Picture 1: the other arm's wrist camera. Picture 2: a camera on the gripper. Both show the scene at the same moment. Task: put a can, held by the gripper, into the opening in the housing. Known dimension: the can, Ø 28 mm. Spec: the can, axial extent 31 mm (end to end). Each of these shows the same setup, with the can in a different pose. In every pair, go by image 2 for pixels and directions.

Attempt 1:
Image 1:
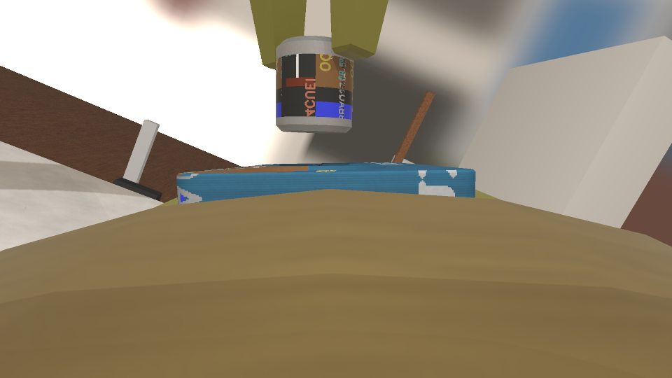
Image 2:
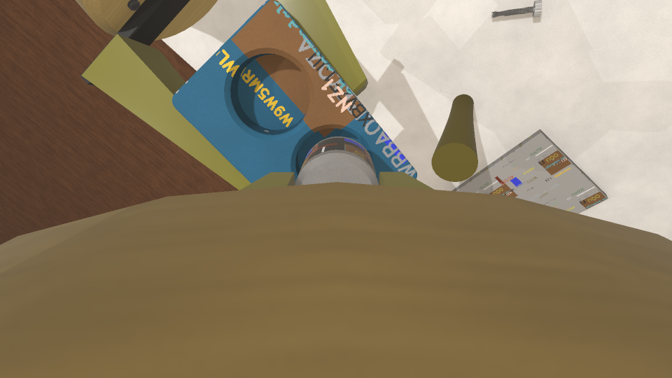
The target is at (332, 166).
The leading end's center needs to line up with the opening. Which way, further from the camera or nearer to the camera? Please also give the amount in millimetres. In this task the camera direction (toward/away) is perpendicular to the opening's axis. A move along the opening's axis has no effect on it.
Further, 2 mm
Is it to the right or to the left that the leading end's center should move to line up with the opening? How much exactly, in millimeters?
Left, 2 mm

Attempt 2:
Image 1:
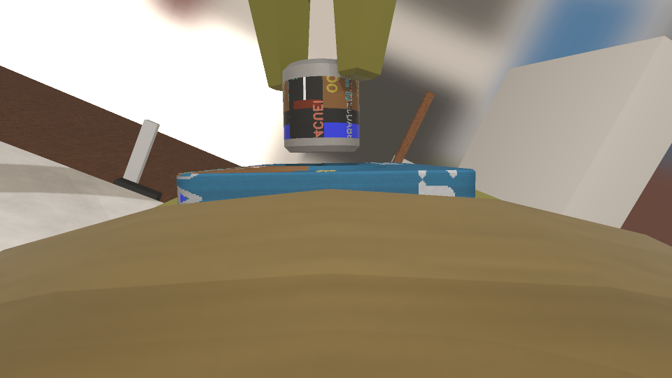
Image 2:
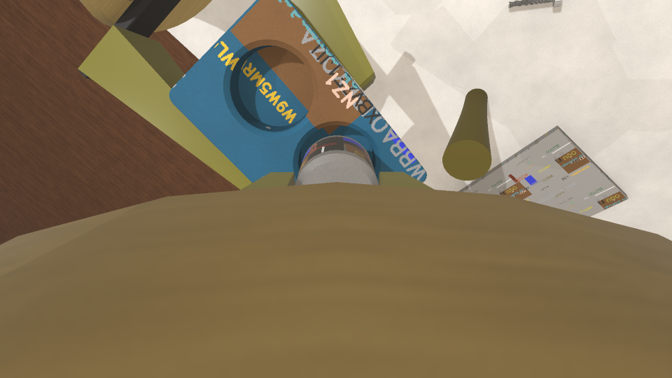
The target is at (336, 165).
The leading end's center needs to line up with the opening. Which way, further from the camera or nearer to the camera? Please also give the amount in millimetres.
0 mm
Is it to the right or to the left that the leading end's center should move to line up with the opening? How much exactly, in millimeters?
0 mm

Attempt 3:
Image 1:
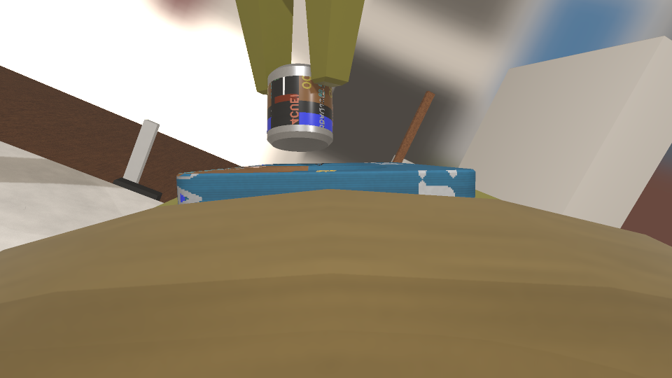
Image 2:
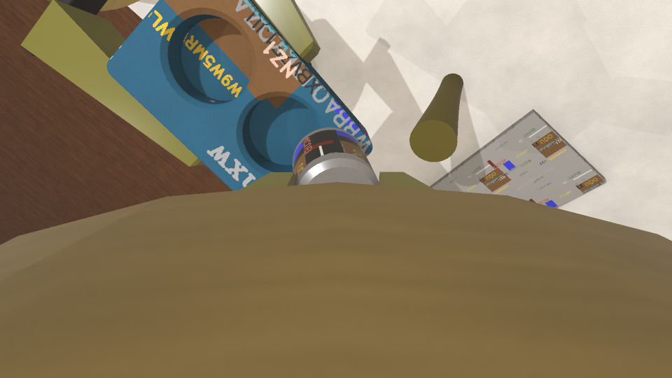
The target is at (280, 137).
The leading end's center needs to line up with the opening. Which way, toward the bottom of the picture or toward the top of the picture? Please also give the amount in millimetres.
Up, 7 mm
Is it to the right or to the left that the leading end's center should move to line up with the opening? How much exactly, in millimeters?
Left, 20 mm

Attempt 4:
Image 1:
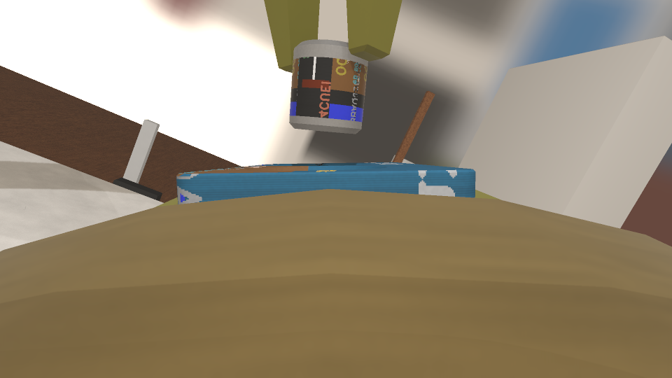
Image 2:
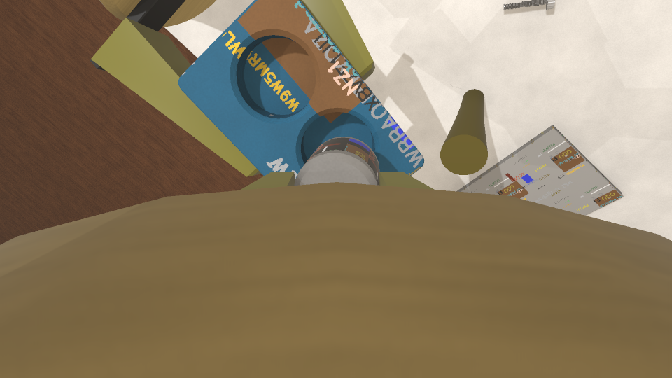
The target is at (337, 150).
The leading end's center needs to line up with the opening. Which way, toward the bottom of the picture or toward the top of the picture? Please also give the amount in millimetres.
Up, 5 mm
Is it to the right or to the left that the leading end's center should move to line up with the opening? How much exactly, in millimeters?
Left, 3 mm

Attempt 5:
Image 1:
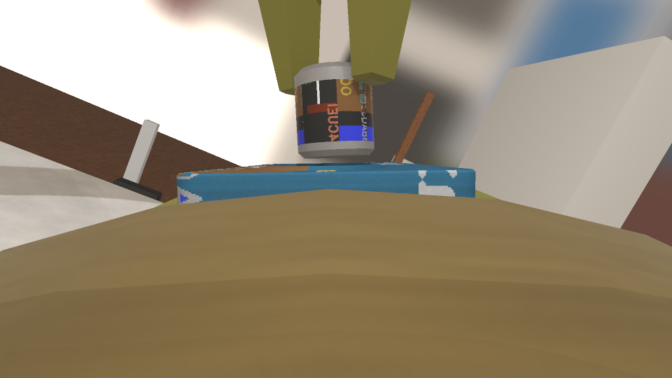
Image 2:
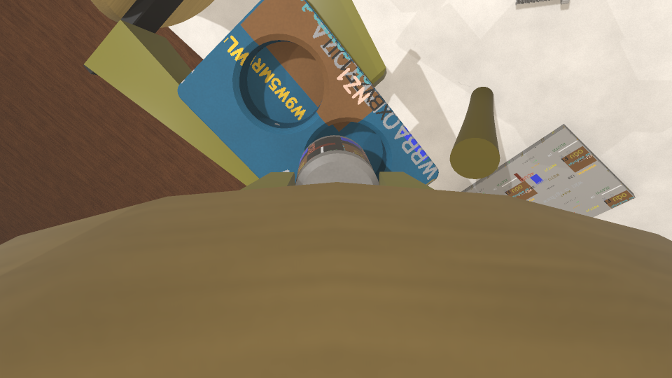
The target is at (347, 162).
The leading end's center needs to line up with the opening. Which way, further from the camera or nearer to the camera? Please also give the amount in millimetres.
Nearer, 2 mm
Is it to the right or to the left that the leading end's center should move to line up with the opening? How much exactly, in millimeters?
Right, 6 mm
